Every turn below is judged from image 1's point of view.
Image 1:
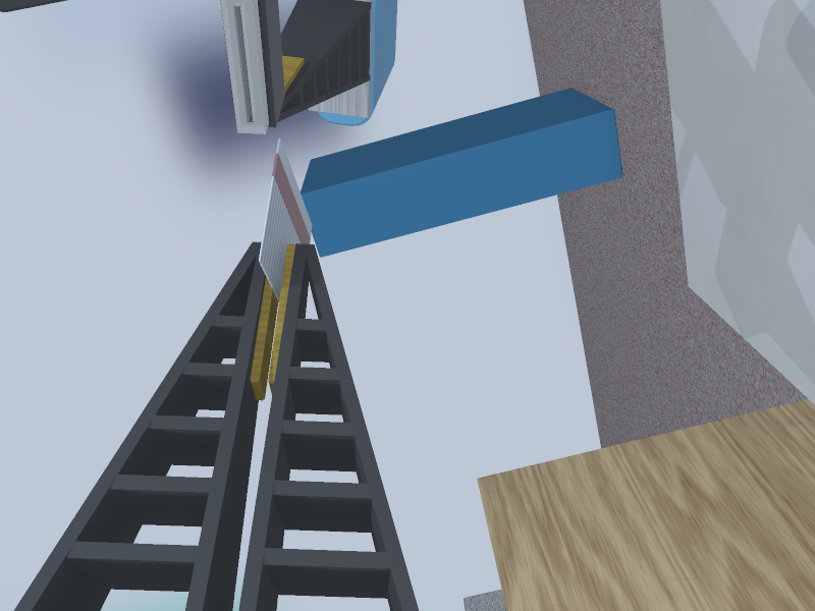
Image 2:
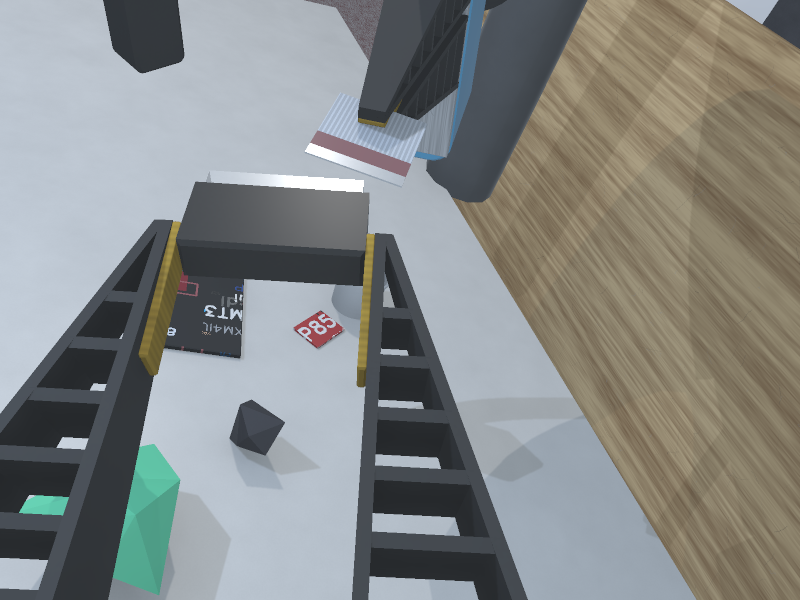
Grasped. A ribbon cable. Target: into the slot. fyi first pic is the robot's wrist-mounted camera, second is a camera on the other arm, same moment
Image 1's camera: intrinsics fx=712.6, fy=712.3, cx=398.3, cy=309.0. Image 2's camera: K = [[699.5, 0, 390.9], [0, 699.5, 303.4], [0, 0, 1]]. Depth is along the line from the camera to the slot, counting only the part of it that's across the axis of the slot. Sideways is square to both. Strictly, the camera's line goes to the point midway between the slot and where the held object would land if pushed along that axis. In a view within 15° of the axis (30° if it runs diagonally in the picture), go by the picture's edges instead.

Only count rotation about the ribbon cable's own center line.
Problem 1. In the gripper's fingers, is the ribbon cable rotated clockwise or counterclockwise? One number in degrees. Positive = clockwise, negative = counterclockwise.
-10
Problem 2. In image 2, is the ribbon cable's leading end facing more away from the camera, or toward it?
Toward
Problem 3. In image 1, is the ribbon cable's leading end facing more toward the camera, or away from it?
Away
